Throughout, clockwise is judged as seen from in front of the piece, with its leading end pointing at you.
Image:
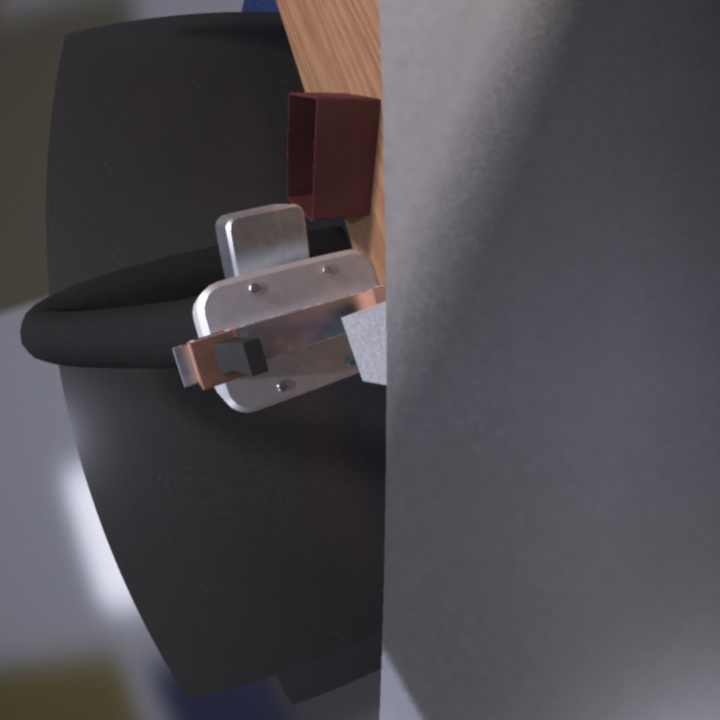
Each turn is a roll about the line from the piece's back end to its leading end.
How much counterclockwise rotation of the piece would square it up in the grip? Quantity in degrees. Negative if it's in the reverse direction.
20
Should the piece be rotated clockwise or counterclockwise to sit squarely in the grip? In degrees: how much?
20° counterclockwise
